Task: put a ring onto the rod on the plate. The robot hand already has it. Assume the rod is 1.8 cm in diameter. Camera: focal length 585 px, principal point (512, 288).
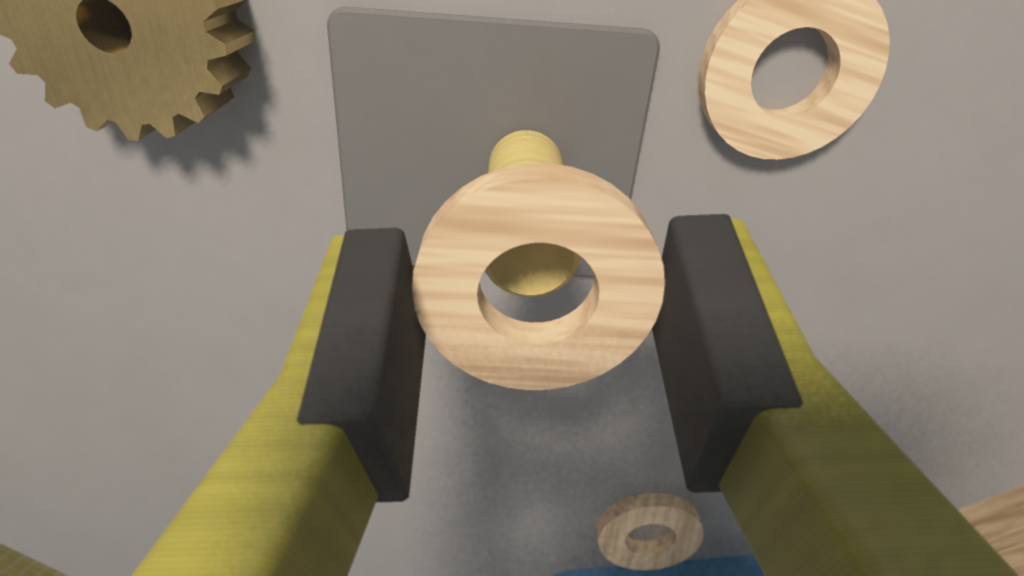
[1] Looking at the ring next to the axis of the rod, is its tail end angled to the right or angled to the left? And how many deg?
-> 0 deg
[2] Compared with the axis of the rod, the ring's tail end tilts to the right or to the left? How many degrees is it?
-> 0 deg
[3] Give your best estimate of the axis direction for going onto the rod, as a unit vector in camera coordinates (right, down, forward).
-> [0.00, -0.54, 0.84]
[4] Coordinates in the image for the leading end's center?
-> (536, 276)
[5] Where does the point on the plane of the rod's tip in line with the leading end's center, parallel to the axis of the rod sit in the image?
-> (534, 250)
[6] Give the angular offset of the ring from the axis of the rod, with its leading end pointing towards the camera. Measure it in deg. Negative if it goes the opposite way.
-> 0
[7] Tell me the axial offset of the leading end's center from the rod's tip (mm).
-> 8.6
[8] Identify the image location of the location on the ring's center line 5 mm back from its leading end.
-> (537, 292)
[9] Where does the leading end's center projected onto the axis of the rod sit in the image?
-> (532, 284)
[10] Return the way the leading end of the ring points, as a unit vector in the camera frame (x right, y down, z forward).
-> [0.00, -0.54, 0.84]
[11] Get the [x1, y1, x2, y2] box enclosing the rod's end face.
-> [487, 220, 574, 294]
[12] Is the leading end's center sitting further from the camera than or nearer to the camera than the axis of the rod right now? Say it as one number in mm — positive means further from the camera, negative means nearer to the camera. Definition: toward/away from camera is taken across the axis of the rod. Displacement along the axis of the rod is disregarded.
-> -1.6
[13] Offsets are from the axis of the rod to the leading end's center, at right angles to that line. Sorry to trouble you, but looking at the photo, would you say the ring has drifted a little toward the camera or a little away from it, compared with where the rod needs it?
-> toward
